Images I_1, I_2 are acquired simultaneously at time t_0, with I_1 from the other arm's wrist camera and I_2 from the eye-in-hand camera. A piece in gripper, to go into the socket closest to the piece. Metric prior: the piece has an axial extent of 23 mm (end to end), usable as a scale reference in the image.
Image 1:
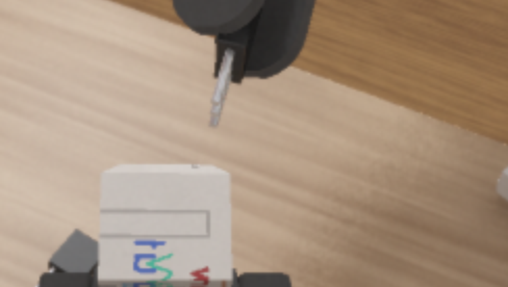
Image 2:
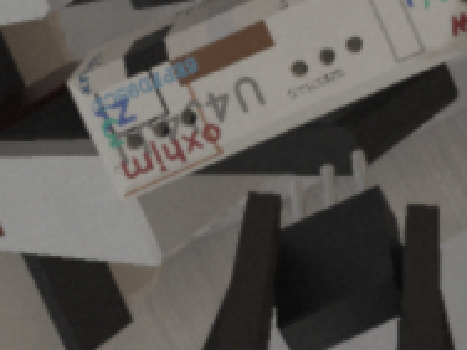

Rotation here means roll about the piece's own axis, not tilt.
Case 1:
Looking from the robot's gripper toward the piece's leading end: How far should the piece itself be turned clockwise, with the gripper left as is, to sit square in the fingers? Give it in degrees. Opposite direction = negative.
+28
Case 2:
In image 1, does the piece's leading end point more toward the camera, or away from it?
Toward
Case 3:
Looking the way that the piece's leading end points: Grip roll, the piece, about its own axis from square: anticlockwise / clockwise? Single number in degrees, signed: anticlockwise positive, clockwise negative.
+28
